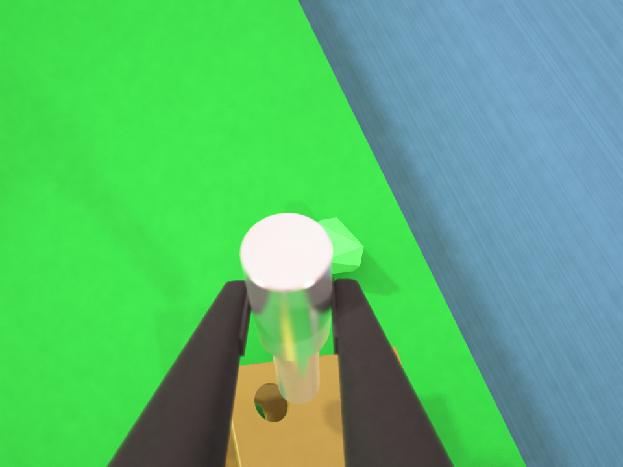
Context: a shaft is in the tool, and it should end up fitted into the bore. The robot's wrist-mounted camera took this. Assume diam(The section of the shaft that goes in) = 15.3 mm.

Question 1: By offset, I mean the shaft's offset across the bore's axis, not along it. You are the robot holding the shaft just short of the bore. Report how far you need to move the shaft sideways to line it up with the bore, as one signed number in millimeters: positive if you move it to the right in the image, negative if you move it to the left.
-0.8 mm

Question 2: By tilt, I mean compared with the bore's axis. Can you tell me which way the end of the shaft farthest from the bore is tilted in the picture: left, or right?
Left

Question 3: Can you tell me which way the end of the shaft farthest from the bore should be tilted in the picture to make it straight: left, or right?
Right

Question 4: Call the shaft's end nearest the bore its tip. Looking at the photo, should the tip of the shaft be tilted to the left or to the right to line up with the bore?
To the left.
